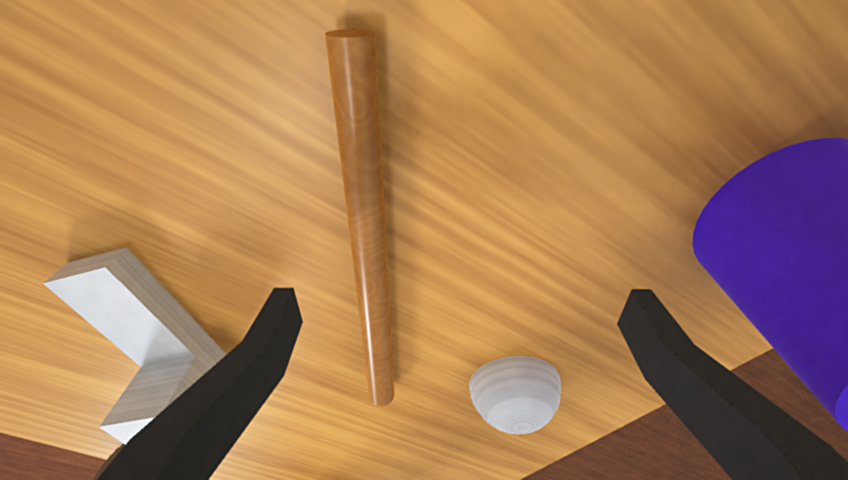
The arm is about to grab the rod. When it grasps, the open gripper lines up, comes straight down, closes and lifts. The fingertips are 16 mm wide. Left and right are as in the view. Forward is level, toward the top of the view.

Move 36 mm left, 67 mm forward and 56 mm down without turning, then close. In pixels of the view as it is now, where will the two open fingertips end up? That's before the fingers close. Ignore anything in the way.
[199, 45] and [509, 44]

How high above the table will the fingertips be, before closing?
6 mm

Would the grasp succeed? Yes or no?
Yes

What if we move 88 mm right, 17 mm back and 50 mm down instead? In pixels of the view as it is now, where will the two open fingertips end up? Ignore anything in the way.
[529, 253] and [765, 254]

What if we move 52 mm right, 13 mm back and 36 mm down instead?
[452, 266] and [706, 267]
